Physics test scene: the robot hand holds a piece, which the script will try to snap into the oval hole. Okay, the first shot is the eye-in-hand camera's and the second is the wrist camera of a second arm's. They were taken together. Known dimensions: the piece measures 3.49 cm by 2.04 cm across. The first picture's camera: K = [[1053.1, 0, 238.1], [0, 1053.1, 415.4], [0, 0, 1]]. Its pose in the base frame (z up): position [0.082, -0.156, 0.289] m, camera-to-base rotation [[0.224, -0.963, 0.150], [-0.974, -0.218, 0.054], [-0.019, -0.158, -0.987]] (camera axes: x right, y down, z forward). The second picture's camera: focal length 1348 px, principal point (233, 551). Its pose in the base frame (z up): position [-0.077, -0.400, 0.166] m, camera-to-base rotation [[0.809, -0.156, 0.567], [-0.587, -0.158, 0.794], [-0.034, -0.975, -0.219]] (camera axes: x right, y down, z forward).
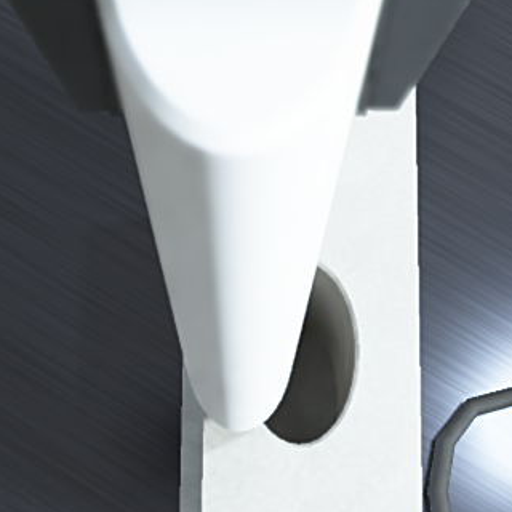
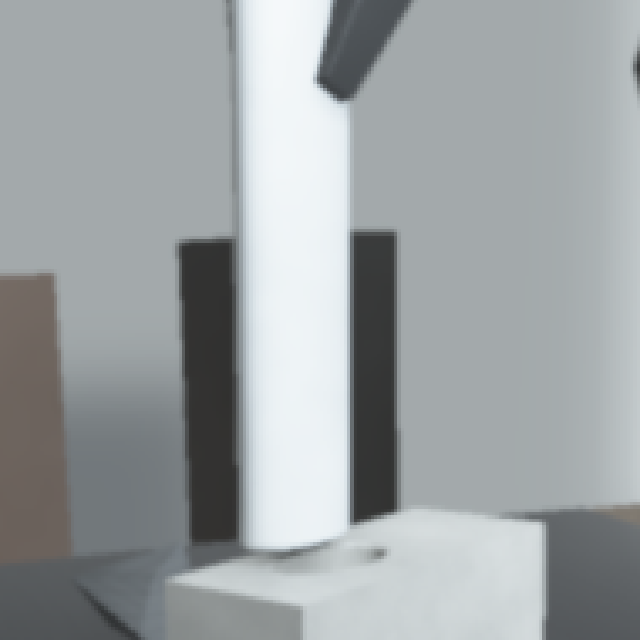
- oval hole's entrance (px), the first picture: (299, 350)
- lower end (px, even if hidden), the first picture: (238, 340)
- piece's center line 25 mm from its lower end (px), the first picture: (238, 306)
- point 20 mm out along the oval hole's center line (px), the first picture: (303, 325)
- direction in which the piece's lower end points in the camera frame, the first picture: [0.00, 0.16, 0.99]
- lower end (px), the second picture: (295, 538)
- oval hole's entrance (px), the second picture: (329, 557)
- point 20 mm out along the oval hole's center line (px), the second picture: (328, 476)
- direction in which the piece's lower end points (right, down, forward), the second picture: [0.02, 0.97, 0.23]
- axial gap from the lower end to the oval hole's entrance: 3 mm
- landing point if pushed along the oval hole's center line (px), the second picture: (295, 551)
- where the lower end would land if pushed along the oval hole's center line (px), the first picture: (238, 344)

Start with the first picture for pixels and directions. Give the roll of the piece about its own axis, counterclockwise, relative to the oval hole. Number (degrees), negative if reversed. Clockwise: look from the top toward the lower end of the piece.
0.7

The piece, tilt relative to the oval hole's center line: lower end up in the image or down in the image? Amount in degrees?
0.0 degrees

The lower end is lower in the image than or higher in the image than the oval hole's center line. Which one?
higher

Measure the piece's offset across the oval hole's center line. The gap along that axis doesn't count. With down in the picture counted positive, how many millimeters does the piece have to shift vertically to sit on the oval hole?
1 mm

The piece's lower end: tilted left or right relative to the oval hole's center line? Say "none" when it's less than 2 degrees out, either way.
none

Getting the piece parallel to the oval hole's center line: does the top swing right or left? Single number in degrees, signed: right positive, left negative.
-1.1

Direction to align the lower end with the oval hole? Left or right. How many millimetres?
12 mm right

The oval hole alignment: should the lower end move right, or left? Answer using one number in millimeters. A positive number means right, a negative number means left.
12
